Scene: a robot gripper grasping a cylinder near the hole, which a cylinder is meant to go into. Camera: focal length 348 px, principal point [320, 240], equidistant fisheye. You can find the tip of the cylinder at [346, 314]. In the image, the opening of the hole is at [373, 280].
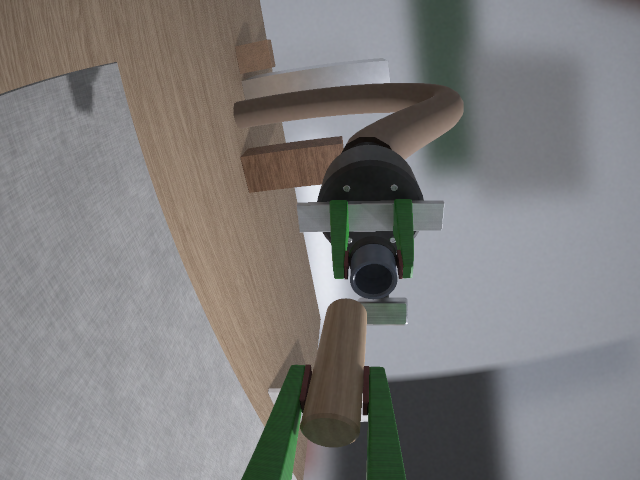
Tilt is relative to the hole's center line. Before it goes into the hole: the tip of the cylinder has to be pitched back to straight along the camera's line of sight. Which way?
Toward the lens

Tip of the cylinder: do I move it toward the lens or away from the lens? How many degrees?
Toward the lens, 6°

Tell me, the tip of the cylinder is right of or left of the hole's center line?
Left

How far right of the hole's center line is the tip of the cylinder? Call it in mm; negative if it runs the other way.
-13.6

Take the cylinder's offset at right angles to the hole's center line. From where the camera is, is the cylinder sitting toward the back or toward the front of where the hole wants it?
back

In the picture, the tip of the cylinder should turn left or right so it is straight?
left

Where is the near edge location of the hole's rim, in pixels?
[374, 265]

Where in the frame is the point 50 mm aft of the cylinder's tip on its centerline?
[336, 389]

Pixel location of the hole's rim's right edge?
[392, 280]

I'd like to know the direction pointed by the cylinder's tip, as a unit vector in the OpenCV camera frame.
[0.14, -0.39, 0.91]

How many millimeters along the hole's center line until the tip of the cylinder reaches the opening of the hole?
25.0 mm

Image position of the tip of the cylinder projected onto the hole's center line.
[374, 310]

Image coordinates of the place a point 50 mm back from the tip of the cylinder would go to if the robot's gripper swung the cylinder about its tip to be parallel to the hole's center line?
[340, 398]

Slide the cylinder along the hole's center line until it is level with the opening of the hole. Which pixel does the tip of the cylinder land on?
[348, 283]

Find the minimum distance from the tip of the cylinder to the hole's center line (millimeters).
13.8 mm
